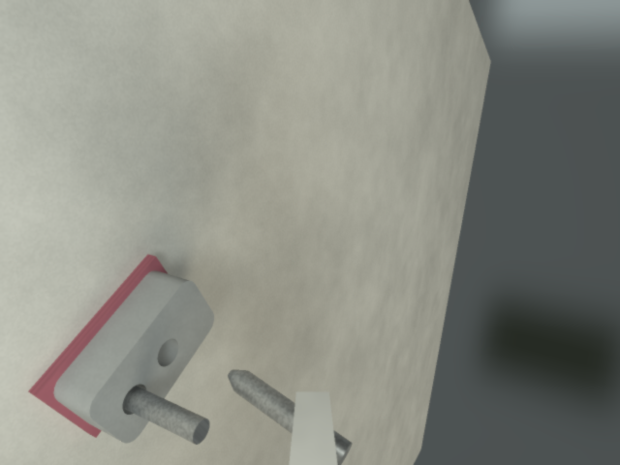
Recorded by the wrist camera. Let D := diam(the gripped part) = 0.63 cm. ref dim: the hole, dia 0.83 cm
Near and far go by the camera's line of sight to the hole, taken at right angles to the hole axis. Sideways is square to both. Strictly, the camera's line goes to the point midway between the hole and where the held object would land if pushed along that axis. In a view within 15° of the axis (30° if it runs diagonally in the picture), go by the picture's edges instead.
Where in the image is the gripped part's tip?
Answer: (230, 373)

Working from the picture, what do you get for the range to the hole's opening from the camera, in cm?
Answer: 14.3 cm

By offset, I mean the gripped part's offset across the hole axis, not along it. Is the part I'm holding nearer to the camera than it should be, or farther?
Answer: It's nearer than it should be.

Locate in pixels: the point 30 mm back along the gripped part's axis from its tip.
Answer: (323, 439)

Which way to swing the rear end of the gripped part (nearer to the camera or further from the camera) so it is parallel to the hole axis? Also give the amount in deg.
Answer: Nearer, 8 degrees

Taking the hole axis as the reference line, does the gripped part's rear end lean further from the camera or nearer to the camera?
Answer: Further

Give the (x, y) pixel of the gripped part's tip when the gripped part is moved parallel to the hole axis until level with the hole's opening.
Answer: (168, 348)

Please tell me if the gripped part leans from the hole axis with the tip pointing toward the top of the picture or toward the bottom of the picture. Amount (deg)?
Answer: Up, 12 degrees

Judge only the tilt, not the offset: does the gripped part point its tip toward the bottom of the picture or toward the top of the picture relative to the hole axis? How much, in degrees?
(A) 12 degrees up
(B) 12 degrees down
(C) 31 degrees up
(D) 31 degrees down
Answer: A

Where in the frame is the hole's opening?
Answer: (168, 352)

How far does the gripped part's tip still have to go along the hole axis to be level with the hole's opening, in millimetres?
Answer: 22.8 mm

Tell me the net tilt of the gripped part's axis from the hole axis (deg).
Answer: 14 degrees
